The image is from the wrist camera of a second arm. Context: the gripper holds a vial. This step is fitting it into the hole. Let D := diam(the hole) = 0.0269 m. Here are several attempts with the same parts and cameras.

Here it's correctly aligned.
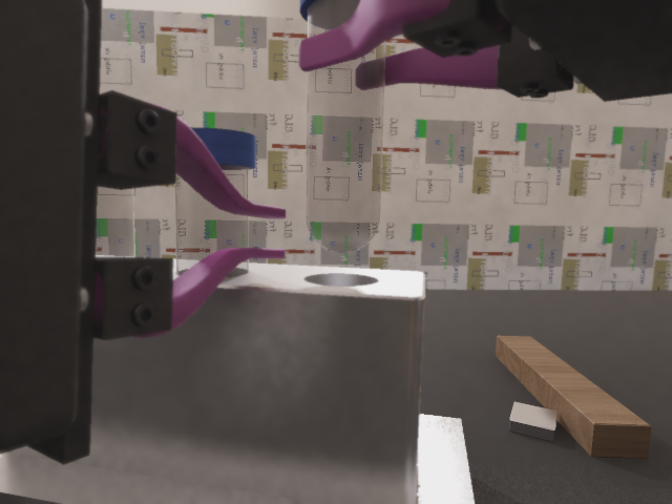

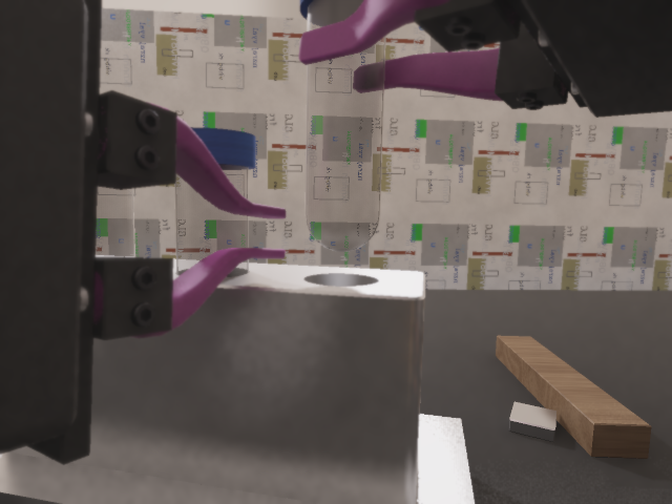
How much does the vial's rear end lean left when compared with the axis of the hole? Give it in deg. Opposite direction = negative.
0.0
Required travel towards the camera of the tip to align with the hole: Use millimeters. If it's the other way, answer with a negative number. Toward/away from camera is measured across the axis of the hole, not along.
0
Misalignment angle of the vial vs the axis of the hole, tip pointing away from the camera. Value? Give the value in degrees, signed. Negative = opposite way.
0.0

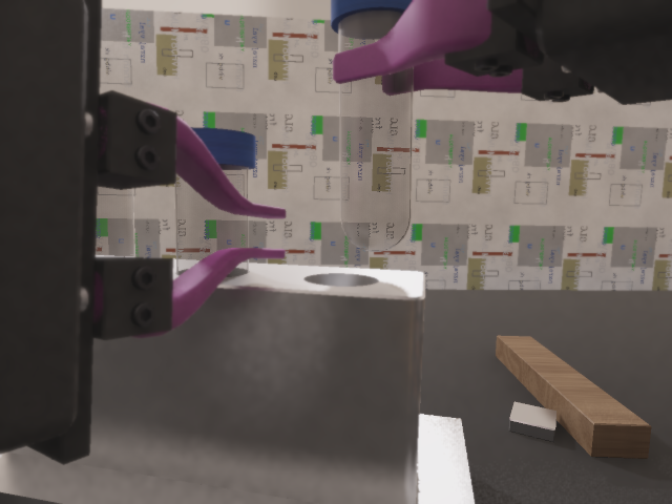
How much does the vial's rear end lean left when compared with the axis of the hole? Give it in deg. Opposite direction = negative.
1.7
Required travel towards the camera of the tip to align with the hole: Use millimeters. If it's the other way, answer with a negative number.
12
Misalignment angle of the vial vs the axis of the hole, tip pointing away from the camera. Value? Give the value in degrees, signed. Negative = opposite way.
2.7

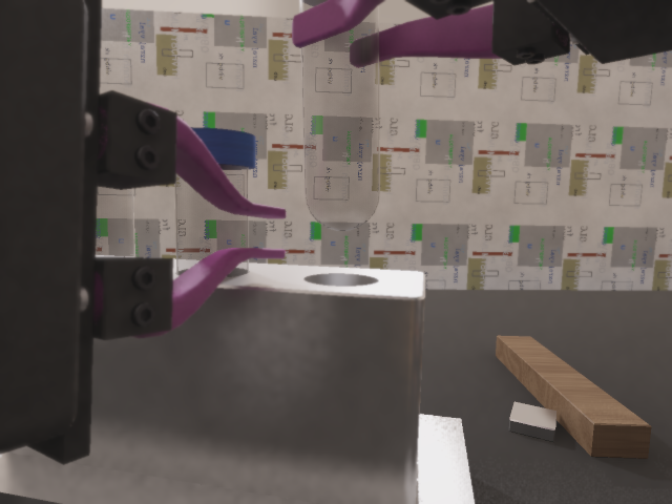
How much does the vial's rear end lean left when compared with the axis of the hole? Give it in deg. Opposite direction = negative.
2.2
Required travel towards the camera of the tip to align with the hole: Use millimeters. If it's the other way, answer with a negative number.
0
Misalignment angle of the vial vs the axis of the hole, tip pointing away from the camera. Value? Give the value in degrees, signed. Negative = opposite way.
0.0

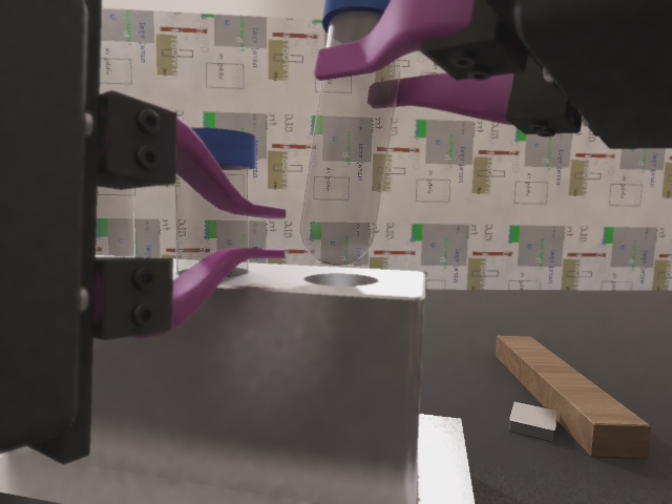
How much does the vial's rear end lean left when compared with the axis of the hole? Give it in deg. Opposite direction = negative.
-7.7
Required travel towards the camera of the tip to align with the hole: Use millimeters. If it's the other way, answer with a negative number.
-3
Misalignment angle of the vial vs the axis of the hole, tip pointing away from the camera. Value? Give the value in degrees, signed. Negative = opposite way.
-3.4

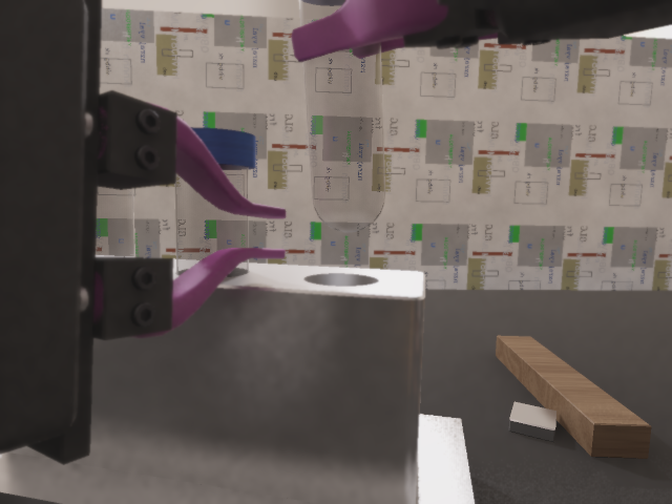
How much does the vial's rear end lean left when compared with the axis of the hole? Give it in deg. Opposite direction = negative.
4.1
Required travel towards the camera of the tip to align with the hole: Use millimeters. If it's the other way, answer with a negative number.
4
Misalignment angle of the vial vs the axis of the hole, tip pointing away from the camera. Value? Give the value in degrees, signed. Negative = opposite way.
4.5

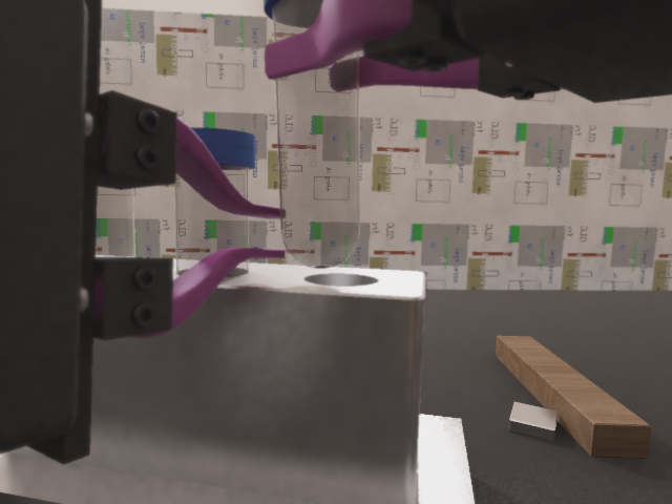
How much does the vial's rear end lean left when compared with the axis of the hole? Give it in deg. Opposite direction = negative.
2.1
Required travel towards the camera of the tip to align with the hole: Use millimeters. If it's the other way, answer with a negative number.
-7
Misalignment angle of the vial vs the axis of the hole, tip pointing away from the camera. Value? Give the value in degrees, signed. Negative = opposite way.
3.4

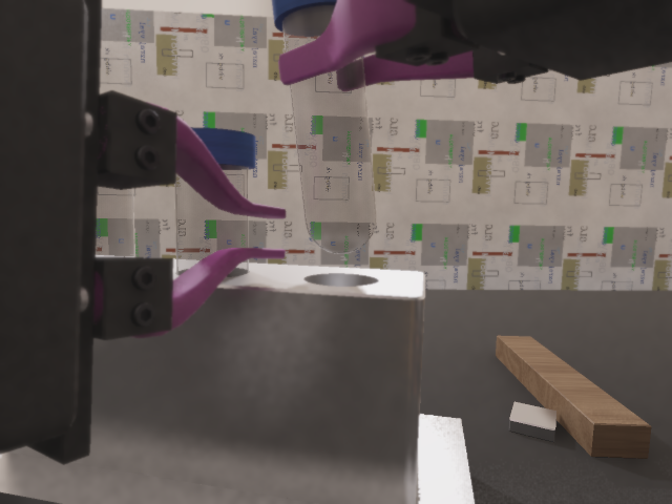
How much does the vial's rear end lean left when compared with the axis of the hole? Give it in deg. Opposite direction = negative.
6.9
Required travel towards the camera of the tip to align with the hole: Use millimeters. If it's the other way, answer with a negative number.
7
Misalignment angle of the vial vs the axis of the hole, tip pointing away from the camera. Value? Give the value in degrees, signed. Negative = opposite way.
3.3
